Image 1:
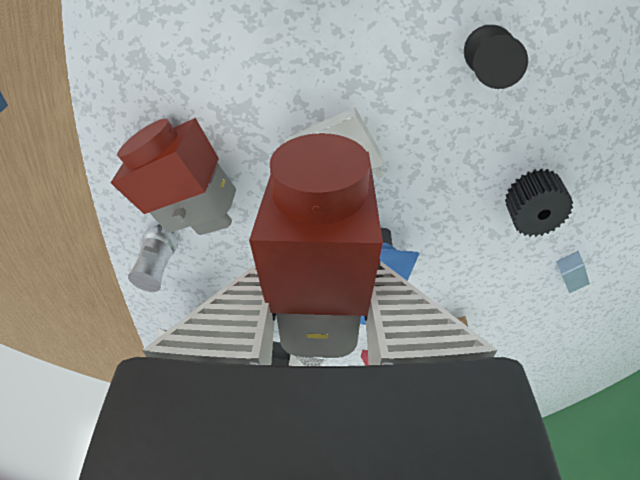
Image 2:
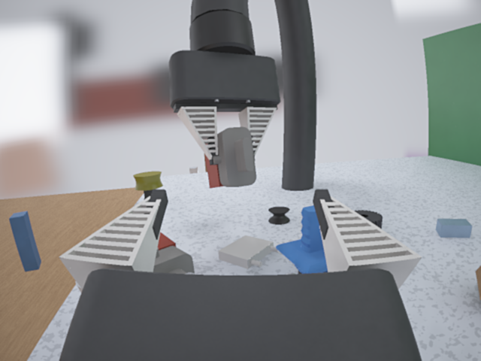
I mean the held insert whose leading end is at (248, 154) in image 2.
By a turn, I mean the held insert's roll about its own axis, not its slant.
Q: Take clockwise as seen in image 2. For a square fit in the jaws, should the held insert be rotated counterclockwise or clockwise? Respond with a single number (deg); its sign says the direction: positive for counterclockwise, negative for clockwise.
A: -2.6
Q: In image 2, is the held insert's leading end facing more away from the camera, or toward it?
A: toward
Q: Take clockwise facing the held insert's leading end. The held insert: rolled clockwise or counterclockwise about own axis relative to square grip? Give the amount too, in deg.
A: counterclockwise, 2.6°
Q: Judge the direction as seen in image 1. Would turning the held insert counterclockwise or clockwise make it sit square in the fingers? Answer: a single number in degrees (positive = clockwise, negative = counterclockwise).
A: -2.6
